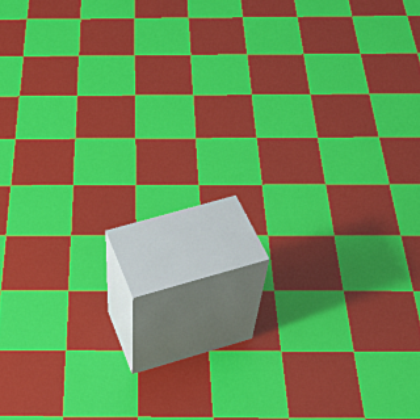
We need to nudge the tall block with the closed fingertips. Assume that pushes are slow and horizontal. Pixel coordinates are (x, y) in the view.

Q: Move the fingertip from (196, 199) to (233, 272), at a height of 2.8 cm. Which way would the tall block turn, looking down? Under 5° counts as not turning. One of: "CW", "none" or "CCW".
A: CW
